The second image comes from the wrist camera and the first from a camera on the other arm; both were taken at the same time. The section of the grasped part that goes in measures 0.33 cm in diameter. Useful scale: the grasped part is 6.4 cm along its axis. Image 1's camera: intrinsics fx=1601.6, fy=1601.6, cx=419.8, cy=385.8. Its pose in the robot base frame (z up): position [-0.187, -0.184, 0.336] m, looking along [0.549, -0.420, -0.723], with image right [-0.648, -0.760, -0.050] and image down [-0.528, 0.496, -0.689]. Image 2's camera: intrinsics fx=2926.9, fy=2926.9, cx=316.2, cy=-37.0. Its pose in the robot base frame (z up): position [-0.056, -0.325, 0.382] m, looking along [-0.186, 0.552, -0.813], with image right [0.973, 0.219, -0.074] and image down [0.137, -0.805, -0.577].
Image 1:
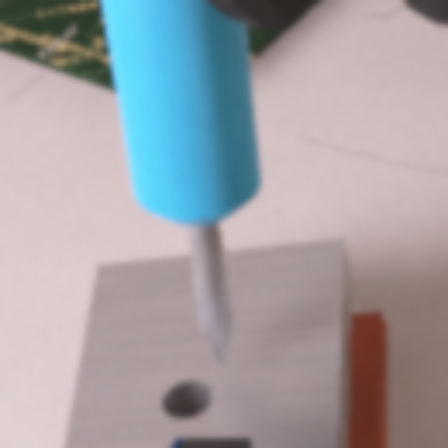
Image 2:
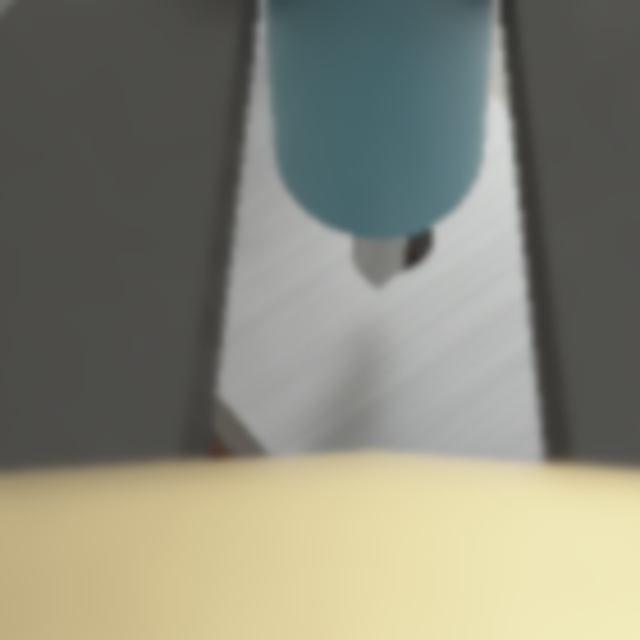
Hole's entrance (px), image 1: [187, 399]
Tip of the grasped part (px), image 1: [221, 363]
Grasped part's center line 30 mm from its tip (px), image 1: [187, 103]
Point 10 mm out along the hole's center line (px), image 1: [163, 329]
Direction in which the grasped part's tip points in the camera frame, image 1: [0.03, 0.77, 0.63]
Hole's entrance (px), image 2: [393, 237]
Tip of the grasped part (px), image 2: [378, 287]
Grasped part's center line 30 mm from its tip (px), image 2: [379, 73]
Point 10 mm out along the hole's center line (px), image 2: [394, 149]
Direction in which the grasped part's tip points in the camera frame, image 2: [0.02, 0.48, 0.88]
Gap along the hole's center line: 1.5 mm
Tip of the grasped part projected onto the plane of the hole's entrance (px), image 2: [378, 300]
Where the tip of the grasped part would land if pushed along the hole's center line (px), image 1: [225, 374]
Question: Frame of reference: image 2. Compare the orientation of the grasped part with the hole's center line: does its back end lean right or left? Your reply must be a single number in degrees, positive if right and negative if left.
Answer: 0
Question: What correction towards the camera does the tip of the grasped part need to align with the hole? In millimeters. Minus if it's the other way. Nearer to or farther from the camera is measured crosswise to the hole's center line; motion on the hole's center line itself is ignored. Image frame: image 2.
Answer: -4.7
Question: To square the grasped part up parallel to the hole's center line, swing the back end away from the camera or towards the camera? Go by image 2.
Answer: Away
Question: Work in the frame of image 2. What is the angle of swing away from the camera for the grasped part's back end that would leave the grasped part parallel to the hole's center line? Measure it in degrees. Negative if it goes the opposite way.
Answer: 9
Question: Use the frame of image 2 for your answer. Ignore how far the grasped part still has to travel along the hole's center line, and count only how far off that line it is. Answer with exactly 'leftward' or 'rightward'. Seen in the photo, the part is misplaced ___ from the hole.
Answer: leftward
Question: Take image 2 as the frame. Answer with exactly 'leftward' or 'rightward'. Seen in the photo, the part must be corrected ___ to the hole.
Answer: rightward
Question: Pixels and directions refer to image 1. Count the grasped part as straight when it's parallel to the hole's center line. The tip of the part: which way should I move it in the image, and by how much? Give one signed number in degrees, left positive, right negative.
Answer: -8°
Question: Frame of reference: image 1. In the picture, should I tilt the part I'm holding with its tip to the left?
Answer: No
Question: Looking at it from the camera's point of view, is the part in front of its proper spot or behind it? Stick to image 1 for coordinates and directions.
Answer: behind
